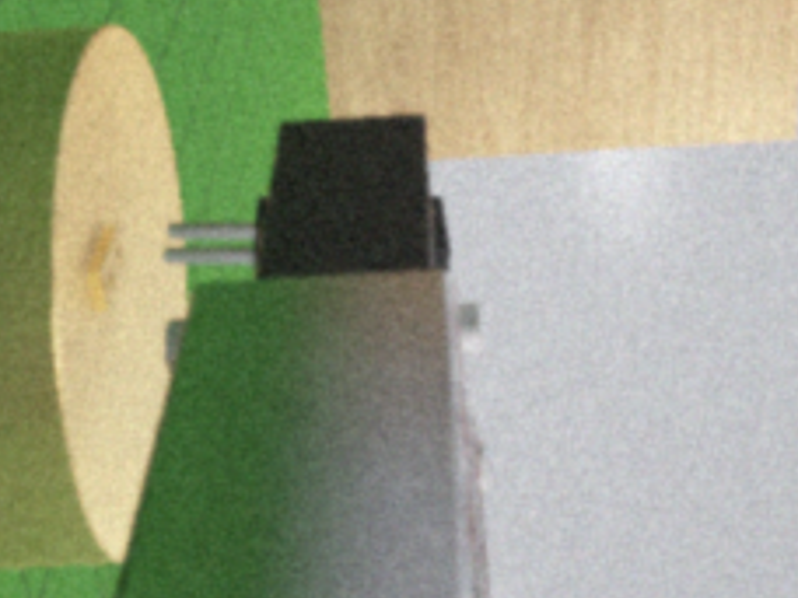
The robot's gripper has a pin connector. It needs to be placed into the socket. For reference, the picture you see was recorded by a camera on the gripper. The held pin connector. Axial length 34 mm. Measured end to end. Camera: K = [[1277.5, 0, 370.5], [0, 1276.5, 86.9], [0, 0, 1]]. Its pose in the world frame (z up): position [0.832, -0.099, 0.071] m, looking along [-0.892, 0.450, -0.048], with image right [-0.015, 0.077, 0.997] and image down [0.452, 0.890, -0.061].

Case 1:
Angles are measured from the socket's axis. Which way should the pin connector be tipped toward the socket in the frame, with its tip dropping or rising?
dropping

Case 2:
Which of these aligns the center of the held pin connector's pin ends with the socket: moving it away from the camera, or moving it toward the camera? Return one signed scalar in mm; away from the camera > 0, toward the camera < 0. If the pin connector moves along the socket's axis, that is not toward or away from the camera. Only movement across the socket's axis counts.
1.4

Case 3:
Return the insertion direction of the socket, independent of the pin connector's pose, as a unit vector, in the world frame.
[0.00, 0.00, -1.00]

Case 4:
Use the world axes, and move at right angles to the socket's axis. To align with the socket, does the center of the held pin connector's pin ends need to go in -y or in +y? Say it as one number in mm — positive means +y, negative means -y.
3.0

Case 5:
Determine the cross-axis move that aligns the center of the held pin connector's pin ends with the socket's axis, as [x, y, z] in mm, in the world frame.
[0.2, 3.0, 0.0]

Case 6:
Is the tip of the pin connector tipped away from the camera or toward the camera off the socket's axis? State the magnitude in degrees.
toward, 6°

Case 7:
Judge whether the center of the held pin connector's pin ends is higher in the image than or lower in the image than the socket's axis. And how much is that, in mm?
higher, 2.6 mm

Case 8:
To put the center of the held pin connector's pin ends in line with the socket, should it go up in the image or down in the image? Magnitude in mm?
down, 2.6 mm

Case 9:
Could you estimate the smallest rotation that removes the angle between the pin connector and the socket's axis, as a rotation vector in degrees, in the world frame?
[6, 4, 0]

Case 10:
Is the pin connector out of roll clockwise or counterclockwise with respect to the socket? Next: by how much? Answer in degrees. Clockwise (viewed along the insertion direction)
Hard to tell from this view: somewhere between 24° clockwise and 6° counterclockwise. A closer look or another angle would help.

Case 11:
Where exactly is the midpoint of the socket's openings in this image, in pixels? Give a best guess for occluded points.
[115, 267]

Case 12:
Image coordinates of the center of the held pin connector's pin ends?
[165, 242]

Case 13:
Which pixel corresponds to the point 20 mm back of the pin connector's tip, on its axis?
[330, 242]

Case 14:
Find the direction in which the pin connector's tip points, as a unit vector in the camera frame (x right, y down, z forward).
[-1.00, 0.00, -0.05]

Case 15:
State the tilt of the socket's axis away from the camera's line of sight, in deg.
76°

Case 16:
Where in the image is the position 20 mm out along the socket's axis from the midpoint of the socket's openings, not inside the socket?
[277, 258]

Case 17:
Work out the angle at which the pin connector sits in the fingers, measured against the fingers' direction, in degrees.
93°

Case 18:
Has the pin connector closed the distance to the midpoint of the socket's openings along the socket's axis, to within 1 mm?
no

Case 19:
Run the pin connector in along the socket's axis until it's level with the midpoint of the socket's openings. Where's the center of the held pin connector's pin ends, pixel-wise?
[112, 246]
